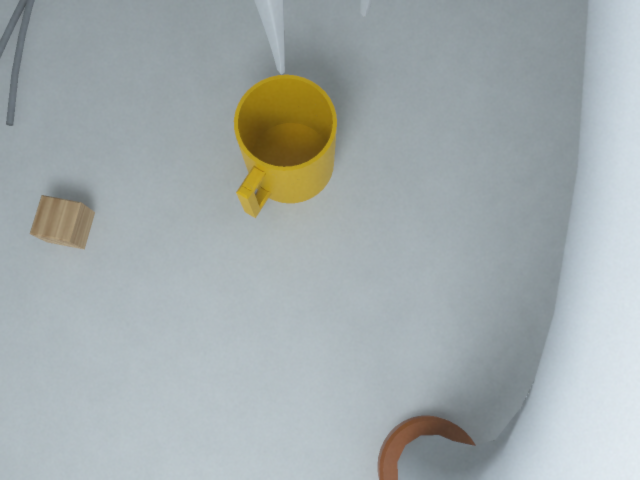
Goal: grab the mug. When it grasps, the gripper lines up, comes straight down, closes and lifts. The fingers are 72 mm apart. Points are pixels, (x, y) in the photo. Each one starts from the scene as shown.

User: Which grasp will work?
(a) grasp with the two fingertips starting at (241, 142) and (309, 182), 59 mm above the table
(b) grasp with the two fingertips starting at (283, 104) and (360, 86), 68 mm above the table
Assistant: (b)

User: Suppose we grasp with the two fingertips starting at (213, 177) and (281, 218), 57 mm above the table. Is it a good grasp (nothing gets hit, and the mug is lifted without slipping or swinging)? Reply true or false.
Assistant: true

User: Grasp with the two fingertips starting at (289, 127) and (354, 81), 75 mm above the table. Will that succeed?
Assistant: Yes.

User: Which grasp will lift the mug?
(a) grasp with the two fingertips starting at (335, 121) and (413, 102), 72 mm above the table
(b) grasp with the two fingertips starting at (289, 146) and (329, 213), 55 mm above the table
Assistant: (b)

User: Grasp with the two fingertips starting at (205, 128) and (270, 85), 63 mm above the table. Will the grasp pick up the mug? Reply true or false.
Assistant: false

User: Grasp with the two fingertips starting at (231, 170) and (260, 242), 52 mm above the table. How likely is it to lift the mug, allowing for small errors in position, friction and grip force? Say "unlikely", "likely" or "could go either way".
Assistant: could go either way
